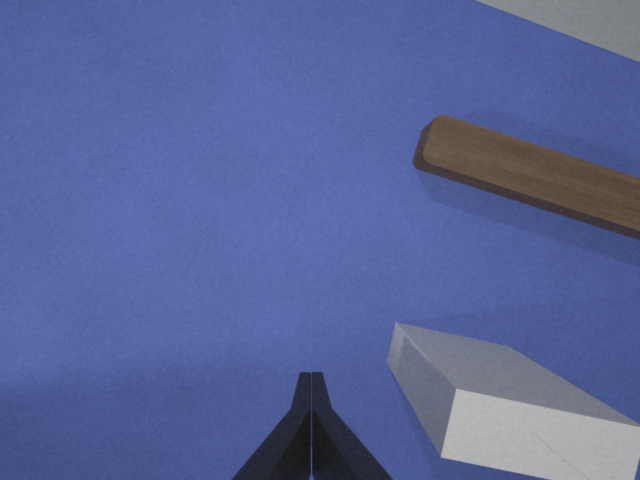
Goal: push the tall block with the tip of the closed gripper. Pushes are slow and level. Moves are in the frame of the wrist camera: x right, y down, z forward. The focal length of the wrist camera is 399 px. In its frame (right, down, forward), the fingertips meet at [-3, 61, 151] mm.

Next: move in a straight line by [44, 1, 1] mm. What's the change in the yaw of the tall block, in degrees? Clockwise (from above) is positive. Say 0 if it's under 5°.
0

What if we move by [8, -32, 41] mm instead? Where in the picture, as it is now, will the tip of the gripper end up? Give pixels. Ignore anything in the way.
[328, 300]

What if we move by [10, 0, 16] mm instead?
[336, 385]
